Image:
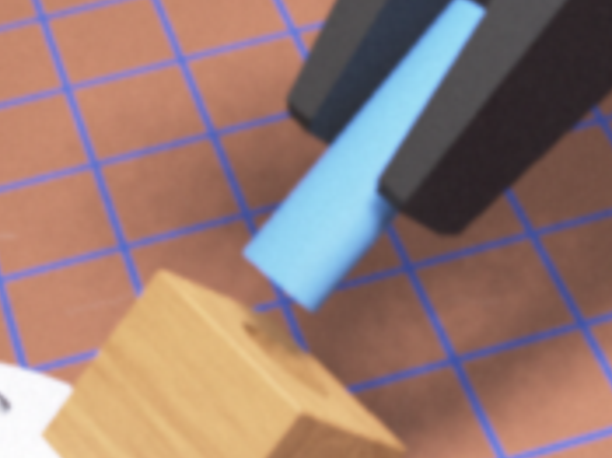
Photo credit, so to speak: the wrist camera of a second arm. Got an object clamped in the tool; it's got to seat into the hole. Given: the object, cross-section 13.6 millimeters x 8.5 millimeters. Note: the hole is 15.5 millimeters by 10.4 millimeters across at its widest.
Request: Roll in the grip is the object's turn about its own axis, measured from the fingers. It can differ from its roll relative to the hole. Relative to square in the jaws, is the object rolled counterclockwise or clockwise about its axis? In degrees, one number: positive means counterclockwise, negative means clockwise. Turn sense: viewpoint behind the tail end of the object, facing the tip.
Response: -0.2
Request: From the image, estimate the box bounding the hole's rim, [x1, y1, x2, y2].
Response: [242, 322, 328, 397]
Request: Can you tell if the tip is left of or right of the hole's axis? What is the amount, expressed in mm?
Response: Left, 6.4 mm
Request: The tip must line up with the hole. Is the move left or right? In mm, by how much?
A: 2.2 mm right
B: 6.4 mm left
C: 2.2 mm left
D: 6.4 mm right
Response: D
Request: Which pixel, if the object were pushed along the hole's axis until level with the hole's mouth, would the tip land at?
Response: [246, 325]
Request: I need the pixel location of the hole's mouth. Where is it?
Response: [285, 359]
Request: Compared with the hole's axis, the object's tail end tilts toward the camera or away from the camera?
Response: Away
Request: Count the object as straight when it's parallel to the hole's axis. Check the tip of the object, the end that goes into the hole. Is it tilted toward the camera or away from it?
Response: Toward the camera
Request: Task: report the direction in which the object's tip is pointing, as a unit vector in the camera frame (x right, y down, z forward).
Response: [-0.64, 0.76, 0.05]
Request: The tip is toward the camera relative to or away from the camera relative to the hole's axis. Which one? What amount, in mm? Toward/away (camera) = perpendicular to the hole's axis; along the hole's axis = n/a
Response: Hard to tell from this view: probably between 1.0 mm away and 11.0 mm away. I'd look again from closer, or from another side.
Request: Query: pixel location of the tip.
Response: [278, 282]
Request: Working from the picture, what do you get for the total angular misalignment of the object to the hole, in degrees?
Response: 8.5°
